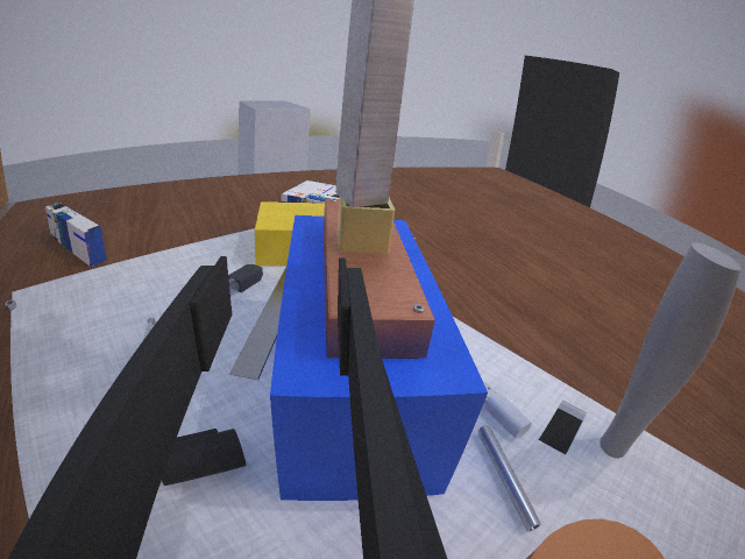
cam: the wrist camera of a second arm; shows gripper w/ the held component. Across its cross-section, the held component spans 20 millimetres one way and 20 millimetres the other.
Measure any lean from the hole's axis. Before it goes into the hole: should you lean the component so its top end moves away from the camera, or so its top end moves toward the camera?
away
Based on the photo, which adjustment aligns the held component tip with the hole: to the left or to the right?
right
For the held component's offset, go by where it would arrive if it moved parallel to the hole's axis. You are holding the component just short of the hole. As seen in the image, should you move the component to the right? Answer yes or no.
Yes
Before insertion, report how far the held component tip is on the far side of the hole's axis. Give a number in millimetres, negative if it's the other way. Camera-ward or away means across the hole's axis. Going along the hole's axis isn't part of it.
-0.3
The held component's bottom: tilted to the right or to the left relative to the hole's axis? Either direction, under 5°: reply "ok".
ok
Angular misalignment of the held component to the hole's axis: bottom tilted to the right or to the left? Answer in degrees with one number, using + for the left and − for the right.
0
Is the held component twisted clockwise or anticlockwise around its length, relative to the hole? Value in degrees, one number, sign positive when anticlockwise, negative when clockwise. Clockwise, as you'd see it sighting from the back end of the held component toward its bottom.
21
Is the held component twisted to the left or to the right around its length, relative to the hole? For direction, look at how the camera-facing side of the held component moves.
right
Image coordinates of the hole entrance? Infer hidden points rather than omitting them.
[366, 200]
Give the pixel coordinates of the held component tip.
[361, 197]
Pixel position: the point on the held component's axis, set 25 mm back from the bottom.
[366, 147]
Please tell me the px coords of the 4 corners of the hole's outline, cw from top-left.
[344, 192], [384, 195], [390, 208], [346, 206]
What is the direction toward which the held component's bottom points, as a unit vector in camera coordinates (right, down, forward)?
[-0.10, 0.85, 0.52]
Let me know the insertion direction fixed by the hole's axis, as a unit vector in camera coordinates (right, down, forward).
[-0.09, 0.89, 0.45]
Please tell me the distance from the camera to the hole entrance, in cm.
19.9 cm
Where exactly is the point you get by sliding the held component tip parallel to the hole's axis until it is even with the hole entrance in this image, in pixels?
[361, 200]
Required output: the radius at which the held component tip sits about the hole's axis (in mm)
2.5 mm
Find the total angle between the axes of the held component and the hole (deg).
5°
